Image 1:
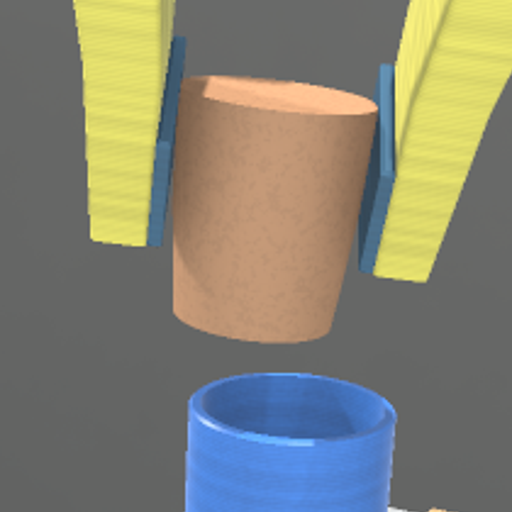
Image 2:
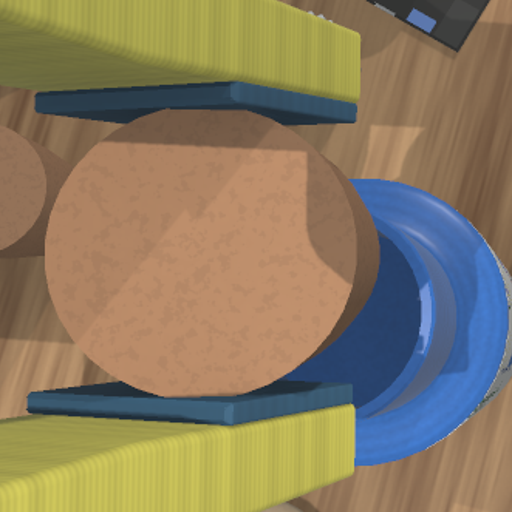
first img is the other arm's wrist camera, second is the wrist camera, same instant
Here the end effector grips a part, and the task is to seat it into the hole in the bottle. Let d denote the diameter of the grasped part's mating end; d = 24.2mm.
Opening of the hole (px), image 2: (314, 314)
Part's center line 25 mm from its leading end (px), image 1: (274, 130)
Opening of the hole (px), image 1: (292, 405)
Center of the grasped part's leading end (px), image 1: (252, 317)
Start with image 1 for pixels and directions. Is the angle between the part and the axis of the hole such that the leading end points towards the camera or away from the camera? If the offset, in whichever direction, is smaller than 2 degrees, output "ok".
ok
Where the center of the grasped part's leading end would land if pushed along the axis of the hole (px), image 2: (306, 263)
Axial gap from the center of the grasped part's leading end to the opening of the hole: 12.6 mm
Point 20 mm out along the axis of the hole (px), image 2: (275, 309)
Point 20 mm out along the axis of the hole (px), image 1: (301, 263)
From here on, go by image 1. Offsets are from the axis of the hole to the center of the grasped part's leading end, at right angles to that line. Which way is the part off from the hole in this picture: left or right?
left
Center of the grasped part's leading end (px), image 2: (282, 255)
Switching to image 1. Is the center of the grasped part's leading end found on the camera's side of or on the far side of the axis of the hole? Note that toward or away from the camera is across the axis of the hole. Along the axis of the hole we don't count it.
Camera's side
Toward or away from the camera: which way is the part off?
Toward the camera
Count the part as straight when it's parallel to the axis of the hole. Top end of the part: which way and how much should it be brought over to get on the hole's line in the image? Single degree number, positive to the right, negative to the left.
-3°
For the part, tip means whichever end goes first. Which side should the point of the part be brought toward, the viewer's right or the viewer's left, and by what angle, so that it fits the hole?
The viewer's right, 3°
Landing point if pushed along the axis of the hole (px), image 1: (247, 406)
